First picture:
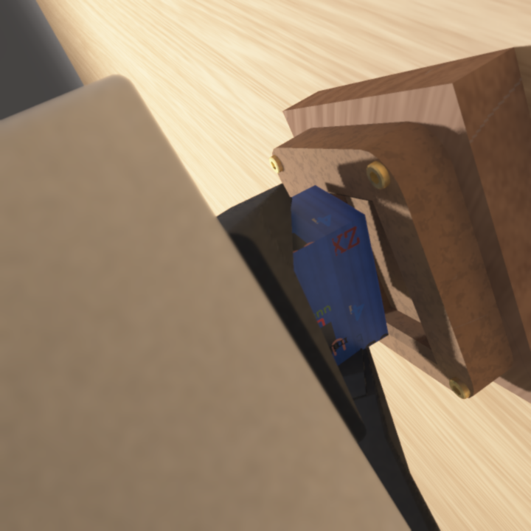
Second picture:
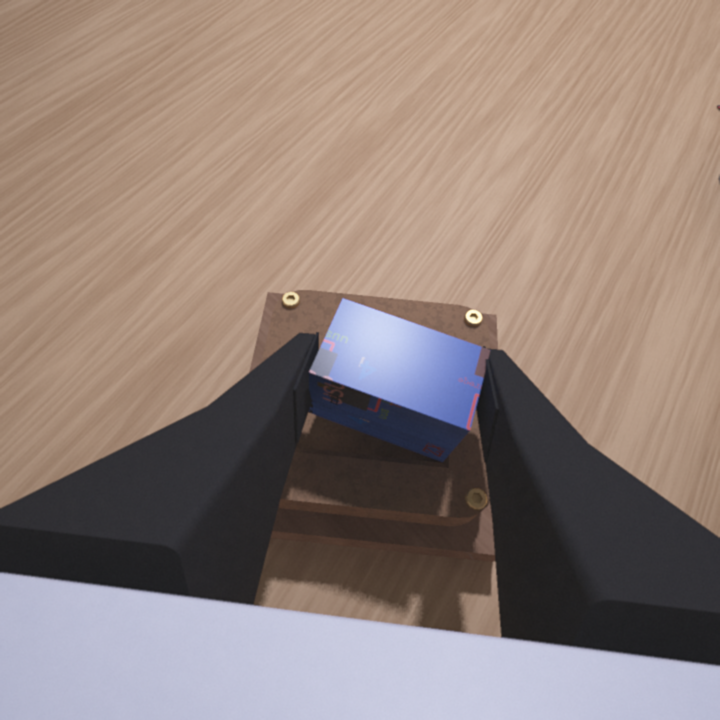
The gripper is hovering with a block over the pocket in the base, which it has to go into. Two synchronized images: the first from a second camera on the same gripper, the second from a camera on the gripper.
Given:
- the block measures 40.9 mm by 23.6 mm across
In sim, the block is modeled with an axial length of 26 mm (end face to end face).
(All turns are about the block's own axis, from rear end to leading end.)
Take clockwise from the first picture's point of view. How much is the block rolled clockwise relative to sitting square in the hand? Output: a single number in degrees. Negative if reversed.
12.8
